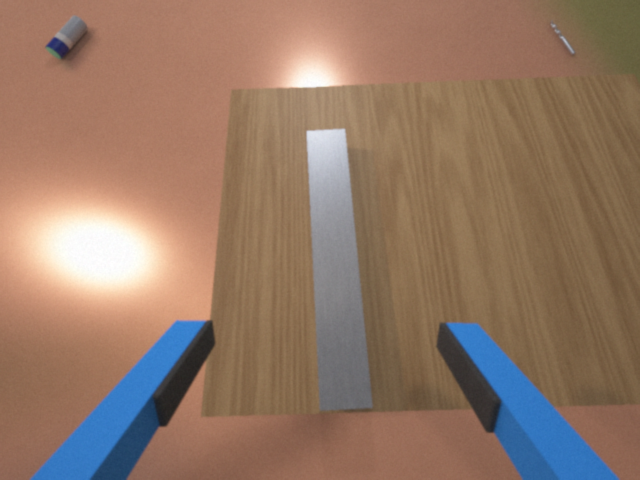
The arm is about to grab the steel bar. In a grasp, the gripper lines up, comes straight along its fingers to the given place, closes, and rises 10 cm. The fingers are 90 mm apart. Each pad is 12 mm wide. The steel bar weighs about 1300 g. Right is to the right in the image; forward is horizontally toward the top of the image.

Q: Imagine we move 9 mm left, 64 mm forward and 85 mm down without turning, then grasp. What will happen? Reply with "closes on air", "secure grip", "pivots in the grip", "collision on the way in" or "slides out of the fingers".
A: secure grip

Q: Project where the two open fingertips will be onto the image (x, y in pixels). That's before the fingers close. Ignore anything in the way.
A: (255, 244) and (371, 244)

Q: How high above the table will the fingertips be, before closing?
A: 16 mm

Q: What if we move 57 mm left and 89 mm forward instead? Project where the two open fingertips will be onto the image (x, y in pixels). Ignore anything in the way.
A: (125, 148) and (300, 147)

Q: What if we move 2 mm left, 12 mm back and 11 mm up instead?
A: (193, 368) and (450, 371)

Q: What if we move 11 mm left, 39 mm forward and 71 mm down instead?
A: (244, 271) and (373, 271)

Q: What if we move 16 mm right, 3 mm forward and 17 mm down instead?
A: (263, 324) and (457, 327)

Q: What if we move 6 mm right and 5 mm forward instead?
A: (231, 318) and (451, 321)

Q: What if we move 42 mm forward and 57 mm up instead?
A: (147, 159) and (505, 158)

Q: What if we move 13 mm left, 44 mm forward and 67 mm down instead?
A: (241, 264) and (371, 265)

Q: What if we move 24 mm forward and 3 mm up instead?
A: (218, 272) and (433, 274)
